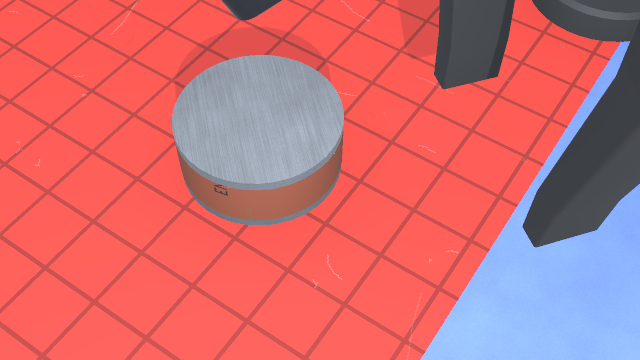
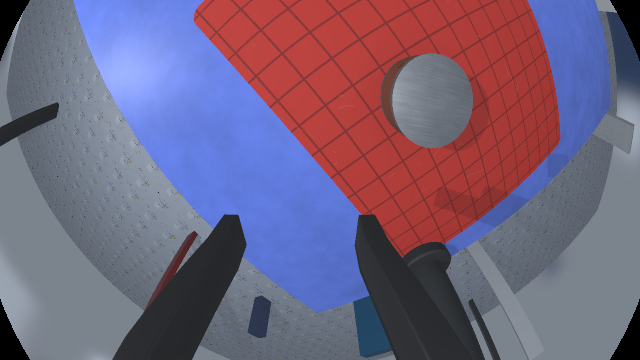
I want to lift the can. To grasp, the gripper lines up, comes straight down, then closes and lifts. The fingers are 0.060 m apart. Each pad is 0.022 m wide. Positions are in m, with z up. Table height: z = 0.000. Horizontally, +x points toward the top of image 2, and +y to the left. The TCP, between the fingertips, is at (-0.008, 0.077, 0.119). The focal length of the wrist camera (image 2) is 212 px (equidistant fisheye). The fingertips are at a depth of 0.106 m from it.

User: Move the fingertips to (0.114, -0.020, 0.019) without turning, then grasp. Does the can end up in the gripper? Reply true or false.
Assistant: false

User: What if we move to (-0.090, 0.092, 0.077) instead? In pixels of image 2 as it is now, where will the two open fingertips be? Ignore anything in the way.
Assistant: (259, 267) and (323, 268)

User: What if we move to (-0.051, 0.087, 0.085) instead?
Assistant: (254, 243) and (330, 245)

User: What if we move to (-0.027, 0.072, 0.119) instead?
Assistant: (258, 255) and (362, 255)

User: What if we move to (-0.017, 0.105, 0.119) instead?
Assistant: (203, 240) and (302, 245)

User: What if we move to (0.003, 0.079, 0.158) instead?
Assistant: (207, 273) and (369, 279)

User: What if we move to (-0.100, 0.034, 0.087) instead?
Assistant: (322, 283) and (385, 279)

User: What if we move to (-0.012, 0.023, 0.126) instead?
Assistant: (346, 246) and (447, 237)
